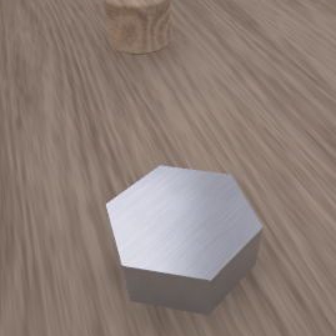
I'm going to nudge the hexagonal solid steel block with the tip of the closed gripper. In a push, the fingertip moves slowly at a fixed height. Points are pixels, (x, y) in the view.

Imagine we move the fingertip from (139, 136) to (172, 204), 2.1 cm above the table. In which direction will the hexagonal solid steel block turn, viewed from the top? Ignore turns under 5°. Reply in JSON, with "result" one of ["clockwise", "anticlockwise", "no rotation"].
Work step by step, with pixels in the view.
In the view, it goes mostly down.
The center of mass is at (182, 235). Projected to the push's height, it's at (182, 222).
The push's line passes through the center of mass.
Pushing down, through the center of mass, slides it with almost no turn.
Answer: {"result": "no rotation"}
